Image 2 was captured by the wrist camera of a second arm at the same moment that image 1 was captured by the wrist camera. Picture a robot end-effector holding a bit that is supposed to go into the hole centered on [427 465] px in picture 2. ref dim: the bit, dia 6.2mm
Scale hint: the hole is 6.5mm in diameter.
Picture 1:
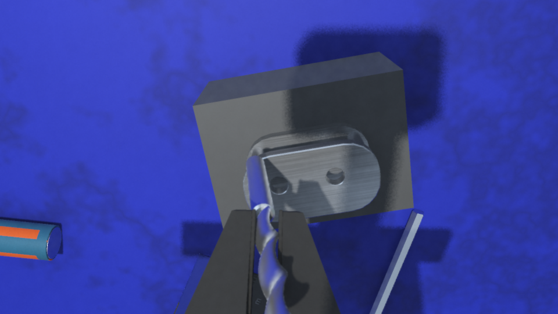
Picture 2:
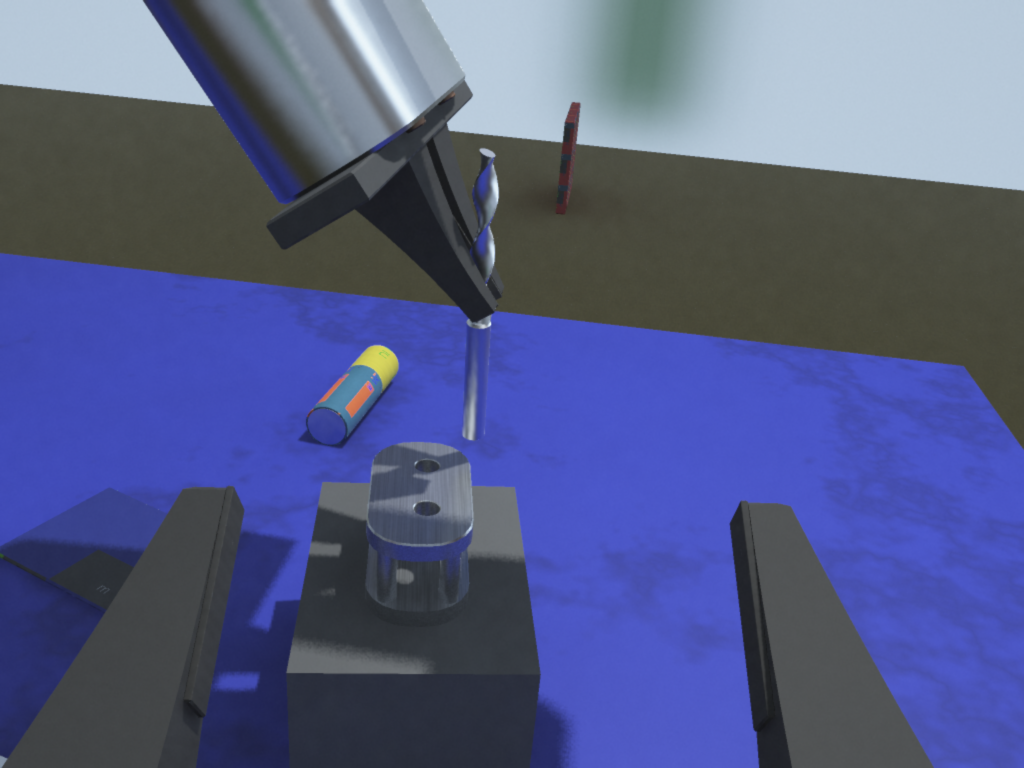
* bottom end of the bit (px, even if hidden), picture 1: (255, 163)
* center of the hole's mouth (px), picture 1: (278, 185)
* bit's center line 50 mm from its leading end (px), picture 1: (268, 244)
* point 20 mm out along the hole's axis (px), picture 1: (278, 212)
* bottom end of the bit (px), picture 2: (473, 435)
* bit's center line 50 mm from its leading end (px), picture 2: (481, 270)
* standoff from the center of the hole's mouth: 6 mm
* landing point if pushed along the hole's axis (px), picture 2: (471, 455)
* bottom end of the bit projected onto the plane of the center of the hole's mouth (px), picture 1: (255, 156)
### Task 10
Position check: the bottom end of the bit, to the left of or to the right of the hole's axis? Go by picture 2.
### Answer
right
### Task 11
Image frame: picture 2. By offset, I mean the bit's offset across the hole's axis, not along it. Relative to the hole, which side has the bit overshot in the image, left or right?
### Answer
Right
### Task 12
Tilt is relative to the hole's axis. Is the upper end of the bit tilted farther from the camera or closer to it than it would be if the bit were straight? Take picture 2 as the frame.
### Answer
closer
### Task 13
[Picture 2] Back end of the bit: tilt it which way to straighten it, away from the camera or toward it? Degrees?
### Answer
Away from the camera, 6°
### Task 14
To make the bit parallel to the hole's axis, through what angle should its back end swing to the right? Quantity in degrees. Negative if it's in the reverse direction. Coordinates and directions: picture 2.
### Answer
1
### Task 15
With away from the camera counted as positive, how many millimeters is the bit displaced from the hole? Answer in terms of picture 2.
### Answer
6 mm
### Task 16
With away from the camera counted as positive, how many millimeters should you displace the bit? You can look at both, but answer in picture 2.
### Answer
-6 mm
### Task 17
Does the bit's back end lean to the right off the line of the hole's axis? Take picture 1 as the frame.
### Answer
yes
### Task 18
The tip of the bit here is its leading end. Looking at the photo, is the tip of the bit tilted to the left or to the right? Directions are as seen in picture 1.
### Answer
To the left.
